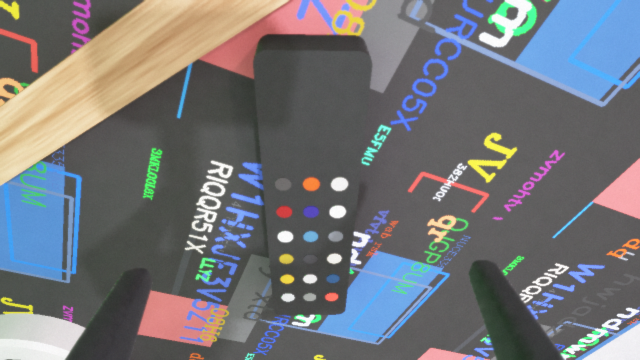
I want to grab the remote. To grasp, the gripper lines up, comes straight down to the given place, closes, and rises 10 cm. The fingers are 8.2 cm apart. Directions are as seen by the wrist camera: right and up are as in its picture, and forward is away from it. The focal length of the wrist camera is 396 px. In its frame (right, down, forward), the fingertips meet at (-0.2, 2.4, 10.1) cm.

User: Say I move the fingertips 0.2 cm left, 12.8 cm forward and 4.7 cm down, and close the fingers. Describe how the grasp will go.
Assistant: It's held firmly, and lifts cleanly.
